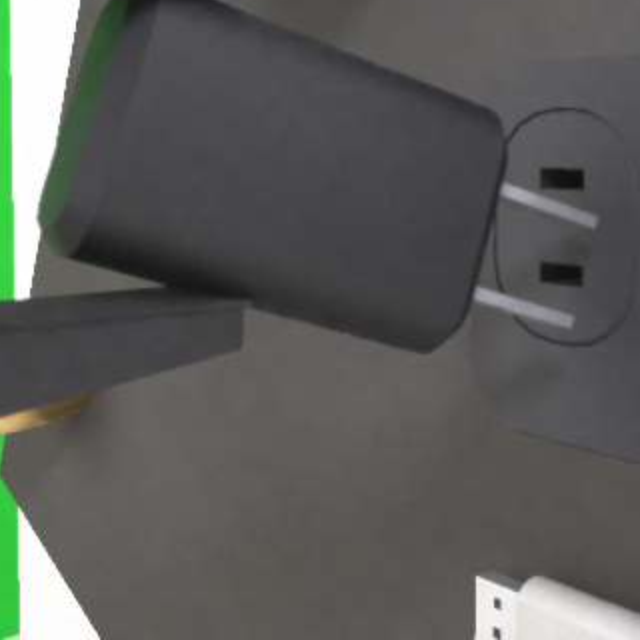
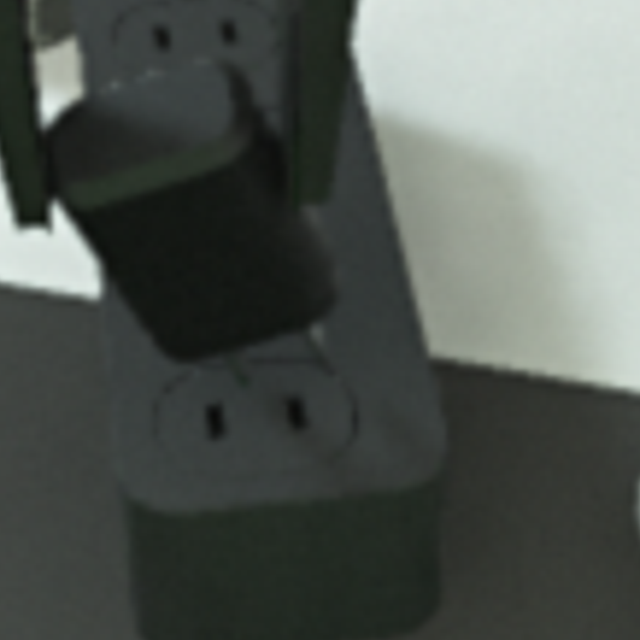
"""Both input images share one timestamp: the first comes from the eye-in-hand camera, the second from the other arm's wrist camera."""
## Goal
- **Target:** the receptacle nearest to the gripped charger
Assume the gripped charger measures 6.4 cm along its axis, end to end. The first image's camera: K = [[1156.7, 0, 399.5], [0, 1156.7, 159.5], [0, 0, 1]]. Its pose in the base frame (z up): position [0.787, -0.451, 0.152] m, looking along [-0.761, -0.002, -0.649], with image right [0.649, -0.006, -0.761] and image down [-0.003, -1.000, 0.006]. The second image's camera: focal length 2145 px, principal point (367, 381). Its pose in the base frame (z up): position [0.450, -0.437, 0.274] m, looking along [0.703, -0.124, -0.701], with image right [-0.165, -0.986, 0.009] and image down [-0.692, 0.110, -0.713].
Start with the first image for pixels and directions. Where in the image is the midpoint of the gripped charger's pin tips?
(572, 271)
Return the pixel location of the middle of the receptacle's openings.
(561, 226)
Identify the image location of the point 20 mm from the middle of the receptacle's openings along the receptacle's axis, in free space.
(451, 233)
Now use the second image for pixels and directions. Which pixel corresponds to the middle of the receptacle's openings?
(256, 417)
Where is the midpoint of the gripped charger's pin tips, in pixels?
(282, 359)
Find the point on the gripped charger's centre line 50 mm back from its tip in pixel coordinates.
(175, 180)
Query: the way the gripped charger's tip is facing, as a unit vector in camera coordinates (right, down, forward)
[0.26, 0.48, 0.84]
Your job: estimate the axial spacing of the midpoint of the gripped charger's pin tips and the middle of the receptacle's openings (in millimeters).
5.4 mm
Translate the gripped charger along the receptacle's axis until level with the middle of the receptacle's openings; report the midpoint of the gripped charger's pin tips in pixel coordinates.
(283, 384)
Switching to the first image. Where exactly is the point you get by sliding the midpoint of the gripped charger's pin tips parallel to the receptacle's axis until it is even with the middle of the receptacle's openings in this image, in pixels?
(600, 268)
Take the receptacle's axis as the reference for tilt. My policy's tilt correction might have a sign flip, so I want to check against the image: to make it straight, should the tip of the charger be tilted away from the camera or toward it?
The tip should be tilted away from the camera.
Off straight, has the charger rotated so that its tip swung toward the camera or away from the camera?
Toward the camera
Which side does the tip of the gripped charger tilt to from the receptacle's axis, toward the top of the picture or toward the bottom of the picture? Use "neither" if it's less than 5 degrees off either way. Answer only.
Down
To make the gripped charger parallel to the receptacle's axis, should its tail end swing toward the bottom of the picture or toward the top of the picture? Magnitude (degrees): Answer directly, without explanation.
Down, 19 degrees
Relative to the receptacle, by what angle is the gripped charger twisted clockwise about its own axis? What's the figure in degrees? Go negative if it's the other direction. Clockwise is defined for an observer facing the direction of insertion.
0
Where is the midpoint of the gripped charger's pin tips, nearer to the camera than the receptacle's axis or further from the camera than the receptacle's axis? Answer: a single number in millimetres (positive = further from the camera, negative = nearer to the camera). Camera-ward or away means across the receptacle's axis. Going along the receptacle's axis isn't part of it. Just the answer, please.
-5.9
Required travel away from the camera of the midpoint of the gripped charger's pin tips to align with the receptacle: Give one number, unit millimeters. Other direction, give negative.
5.9
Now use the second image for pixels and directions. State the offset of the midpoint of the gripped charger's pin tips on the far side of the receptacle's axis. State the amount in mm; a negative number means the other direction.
7.1
